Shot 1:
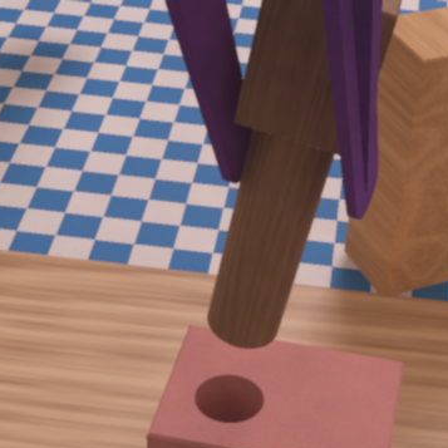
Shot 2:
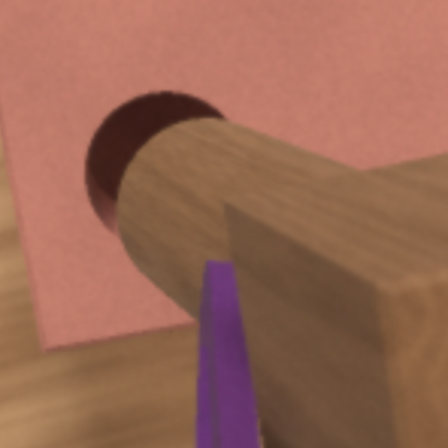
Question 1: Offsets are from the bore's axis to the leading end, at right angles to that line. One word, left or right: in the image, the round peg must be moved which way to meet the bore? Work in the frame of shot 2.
left

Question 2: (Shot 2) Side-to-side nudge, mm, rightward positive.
-2 mm

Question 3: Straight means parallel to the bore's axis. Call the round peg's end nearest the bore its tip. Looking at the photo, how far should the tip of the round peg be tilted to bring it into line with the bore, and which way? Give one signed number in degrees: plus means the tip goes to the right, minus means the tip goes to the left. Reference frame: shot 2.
9.8°

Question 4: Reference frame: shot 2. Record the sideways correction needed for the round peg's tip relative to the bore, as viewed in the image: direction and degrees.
Right, 9.8°
